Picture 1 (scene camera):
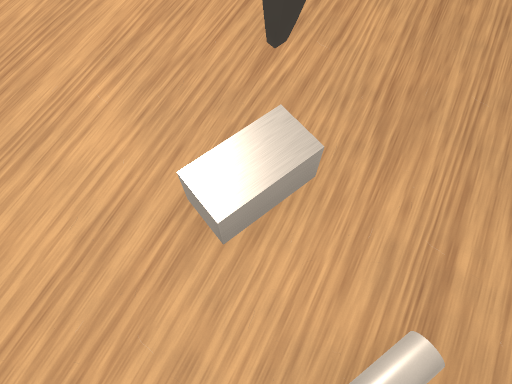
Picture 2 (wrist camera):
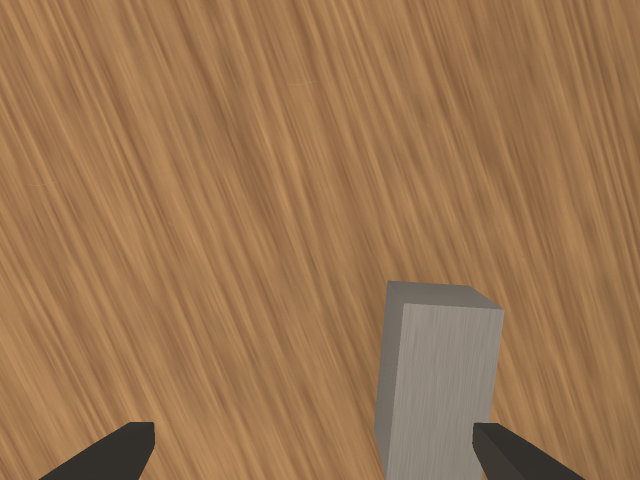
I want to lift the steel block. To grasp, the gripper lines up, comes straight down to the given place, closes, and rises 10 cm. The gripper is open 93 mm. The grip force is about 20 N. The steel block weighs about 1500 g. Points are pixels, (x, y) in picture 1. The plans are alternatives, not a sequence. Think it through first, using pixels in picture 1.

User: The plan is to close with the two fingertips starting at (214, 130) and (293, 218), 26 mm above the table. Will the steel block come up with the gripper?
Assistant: Way in: clear.
The fingers overlap it by 18 mm from their tips.
Width at the pads: 46 mm
Once gripped, the pads press on it head-on.
Weight: about 1500 g
Center of mass: (252, 174), 2 mm horizontally from the middle of where it's gripped
The pads can hold that.
Answer: Yes

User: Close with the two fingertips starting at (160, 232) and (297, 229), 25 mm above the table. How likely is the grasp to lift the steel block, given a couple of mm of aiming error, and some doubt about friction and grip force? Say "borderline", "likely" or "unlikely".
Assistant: Way in: clear.
The fingers overlap it by 19 mm from their tips.
They meet a corner or a slope.
That's too steep for friction to hold.
Answer: unlikely
